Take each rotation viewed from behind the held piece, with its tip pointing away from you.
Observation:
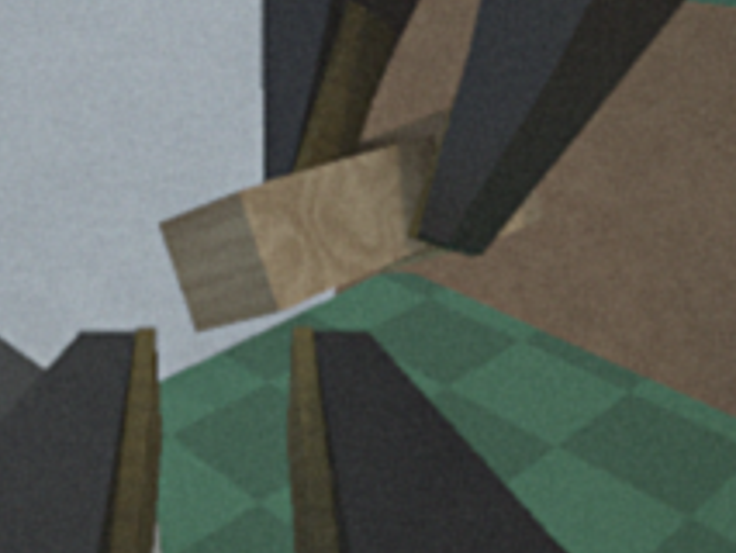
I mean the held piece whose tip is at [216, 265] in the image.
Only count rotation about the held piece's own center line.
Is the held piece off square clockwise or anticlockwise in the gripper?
Clockwise
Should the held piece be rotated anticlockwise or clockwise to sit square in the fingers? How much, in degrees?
30.5° anticlockwise
